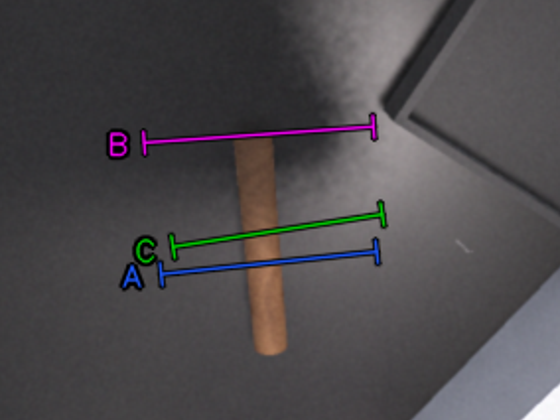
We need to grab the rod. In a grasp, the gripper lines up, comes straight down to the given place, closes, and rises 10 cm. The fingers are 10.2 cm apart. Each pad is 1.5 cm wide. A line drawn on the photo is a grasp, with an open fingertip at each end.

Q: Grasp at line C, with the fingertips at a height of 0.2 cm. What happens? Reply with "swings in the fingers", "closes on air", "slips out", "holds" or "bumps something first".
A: holds
